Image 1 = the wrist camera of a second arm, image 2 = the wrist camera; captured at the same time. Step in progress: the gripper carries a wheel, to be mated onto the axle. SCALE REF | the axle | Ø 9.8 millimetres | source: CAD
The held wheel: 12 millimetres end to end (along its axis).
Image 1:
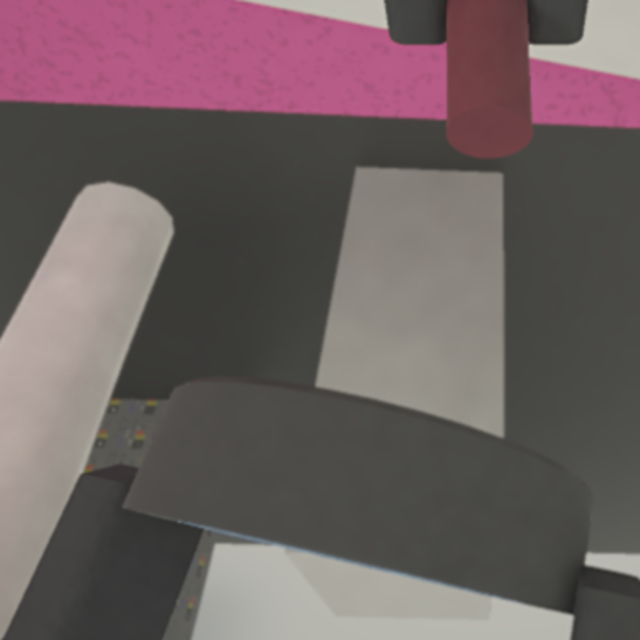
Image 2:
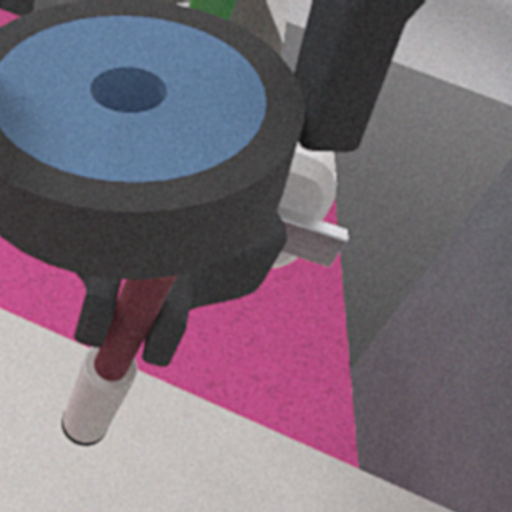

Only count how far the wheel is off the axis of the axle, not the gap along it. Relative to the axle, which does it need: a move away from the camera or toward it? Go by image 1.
toward
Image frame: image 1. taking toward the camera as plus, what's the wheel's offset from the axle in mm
-13 mm
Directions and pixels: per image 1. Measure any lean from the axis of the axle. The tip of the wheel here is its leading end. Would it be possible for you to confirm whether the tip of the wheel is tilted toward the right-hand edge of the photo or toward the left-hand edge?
It is tilted toward the right-hand edge.
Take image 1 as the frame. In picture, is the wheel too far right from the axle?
No
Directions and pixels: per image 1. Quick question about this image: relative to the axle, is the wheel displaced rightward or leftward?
It's displaced leftward.
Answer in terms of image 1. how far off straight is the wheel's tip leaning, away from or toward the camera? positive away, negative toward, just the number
+4°
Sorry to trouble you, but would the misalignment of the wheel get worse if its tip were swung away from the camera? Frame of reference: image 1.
Yes
